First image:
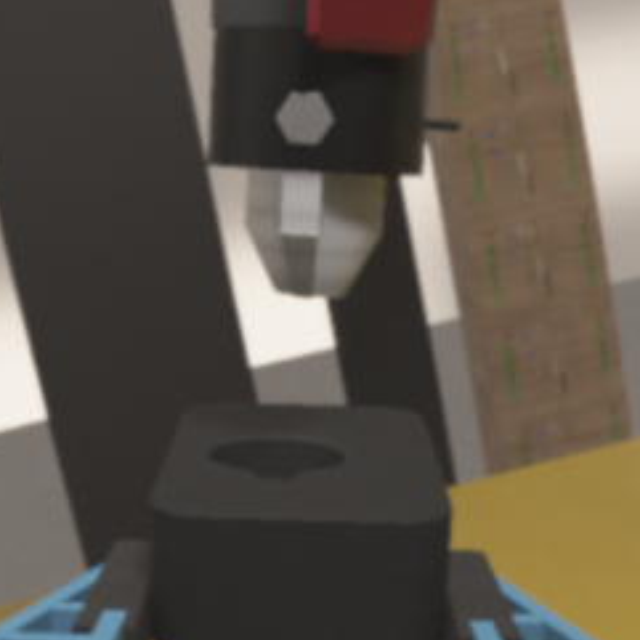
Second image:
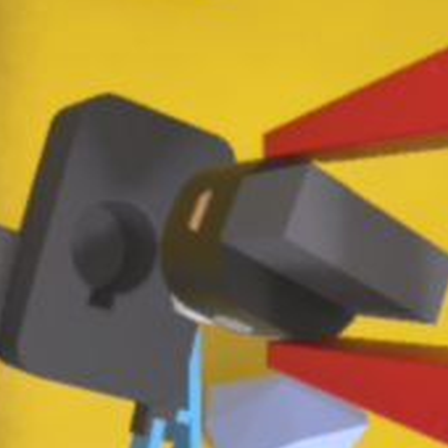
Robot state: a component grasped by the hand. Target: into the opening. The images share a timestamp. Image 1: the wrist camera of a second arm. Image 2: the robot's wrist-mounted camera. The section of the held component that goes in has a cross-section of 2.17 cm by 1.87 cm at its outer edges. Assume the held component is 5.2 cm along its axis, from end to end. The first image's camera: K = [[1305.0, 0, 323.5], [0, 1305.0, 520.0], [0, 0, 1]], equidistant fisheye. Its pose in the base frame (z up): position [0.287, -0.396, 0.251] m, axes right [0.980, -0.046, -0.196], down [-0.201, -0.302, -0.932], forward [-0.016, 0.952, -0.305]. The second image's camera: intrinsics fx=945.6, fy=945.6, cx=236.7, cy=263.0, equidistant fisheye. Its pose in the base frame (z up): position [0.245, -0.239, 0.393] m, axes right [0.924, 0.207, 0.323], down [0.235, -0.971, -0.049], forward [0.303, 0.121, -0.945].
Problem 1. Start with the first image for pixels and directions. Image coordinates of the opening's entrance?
[277, 451]

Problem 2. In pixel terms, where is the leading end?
[309, 292]

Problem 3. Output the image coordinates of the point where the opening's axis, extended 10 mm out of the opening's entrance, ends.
[278, 382]

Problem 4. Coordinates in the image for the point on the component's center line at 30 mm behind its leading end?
[321, 74]

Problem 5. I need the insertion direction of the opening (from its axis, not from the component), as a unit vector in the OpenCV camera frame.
[-0.03, 0.95, 0.31]

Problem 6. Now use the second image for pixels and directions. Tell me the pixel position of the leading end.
[187, 251]

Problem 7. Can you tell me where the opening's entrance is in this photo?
[117, 247]

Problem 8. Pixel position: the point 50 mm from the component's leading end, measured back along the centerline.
[367, 248]

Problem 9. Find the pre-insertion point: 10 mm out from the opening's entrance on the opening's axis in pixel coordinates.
[138, 247]

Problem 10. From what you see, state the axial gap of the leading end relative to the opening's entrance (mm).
22.7 mm

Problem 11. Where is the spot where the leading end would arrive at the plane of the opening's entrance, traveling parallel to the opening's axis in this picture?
[134, 250]

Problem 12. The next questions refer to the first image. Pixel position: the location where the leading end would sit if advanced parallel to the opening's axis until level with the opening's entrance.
[304, 451]

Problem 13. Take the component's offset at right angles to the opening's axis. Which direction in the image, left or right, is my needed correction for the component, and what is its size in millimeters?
Left, 3.9 mm

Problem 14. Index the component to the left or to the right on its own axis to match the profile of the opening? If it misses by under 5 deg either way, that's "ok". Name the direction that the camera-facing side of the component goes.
Right

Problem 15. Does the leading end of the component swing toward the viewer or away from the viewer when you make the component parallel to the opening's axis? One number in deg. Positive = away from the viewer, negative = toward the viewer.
+1

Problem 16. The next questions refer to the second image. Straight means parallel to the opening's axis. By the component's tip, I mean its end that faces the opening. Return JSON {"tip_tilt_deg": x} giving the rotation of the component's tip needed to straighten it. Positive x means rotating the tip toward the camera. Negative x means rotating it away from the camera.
{"tip_tilt_deg": -2}

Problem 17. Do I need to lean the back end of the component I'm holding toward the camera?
Yes.
